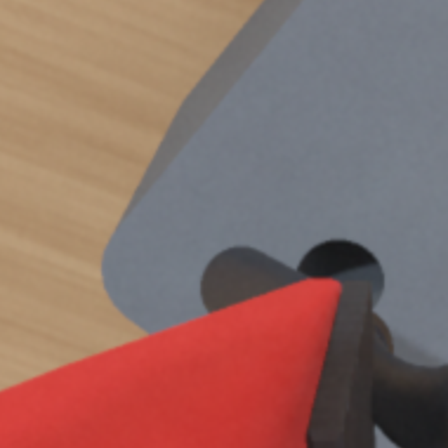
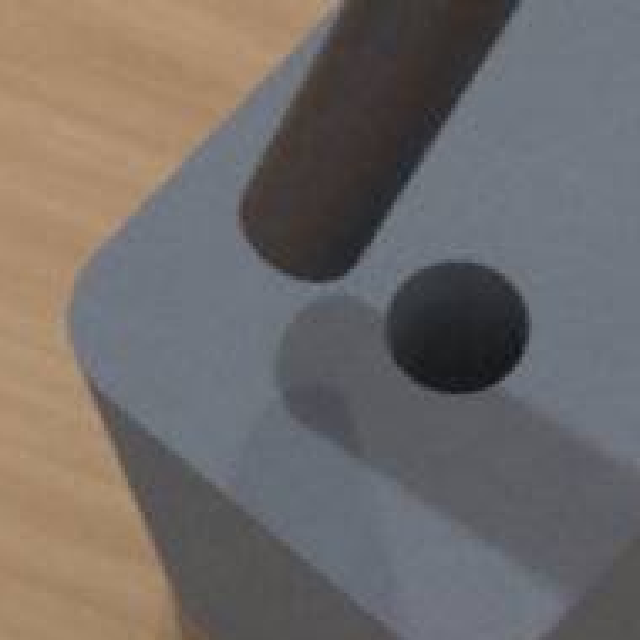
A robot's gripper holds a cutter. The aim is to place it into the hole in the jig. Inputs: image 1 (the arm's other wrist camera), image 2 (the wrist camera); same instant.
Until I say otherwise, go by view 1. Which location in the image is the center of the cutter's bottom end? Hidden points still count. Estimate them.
(237, 285)
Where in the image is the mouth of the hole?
(340, 280)
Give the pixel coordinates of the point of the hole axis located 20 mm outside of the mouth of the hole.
(325, 364)
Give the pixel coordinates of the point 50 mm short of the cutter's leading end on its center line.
(436, 407)
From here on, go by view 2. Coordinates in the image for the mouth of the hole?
(457, 327)
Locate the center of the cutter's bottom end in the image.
(297, 233)
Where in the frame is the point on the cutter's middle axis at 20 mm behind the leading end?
(424, 14)
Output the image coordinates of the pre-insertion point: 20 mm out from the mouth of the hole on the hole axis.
(450, 170)
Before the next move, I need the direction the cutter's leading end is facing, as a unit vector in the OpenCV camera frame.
[-0.41, 0.39, 0.83]
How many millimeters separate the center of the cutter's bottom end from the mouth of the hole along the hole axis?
7.4 mm
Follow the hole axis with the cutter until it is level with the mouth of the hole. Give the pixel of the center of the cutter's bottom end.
(307, 288)
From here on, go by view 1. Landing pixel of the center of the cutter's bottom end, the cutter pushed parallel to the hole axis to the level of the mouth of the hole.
(246, 256)
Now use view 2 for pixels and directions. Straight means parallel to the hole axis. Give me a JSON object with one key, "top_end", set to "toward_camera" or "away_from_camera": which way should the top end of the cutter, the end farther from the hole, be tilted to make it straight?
{"top_end": "toward_camera"}
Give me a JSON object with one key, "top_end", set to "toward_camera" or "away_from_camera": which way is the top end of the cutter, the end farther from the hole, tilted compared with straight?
{"top_end": "away_from_camera"}
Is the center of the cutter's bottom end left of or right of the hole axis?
left
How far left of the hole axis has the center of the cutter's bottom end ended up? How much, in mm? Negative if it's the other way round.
9.1
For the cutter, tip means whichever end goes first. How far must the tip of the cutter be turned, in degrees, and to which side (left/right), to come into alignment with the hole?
25 degrees, right
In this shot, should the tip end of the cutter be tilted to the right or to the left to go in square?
It should be tilted to the right.
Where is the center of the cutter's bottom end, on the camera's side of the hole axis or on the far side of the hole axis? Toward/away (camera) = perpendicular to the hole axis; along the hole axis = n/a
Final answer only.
far side
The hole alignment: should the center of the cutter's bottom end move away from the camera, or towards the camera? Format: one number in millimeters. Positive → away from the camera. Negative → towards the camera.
-3.7
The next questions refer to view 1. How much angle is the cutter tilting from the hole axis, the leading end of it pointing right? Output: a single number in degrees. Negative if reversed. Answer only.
-20
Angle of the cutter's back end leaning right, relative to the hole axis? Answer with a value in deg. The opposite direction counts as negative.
20
